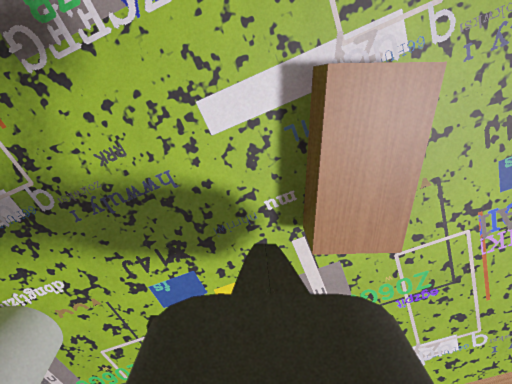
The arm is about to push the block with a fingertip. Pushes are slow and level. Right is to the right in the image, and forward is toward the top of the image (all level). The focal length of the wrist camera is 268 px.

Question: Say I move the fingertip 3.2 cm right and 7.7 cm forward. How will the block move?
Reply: It slides, and turns clockwise by about 15° (seen from above).

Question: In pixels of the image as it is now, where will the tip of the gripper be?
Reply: (329, 121)

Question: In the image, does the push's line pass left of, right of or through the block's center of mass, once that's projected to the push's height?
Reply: Left of it

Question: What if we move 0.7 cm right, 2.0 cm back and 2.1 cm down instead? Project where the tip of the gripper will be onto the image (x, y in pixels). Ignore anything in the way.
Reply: (273, 253)

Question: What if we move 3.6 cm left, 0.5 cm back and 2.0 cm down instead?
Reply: (211, 237)

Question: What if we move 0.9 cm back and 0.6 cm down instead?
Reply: (264, 253)

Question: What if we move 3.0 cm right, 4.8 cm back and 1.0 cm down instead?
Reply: (303, 294)

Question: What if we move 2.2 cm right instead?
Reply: (300, 247)
